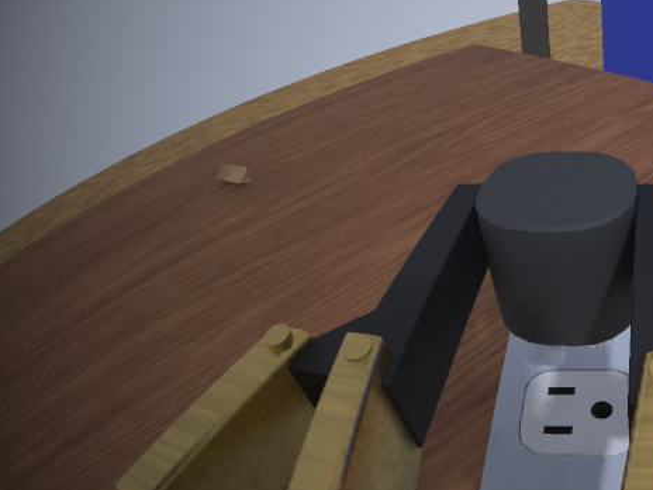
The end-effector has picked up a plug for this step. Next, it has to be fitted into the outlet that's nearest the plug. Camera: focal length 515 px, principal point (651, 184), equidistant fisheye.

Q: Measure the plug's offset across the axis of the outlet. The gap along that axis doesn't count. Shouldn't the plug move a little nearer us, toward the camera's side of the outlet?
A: Yes

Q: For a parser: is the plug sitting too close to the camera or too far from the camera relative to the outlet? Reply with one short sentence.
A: It is too far from the camera.

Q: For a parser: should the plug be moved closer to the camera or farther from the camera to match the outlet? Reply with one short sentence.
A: It should be moved closer to the camera.

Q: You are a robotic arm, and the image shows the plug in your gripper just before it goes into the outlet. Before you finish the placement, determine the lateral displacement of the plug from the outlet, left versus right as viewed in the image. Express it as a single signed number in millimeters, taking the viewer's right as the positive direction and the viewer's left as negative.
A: +2.0 mm

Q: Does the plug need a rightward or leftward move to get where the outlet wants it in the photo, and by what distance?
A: Leftward, 2.0 mm

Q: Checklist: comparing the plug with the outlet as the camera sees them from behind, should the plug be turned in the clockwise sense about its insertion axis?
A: No
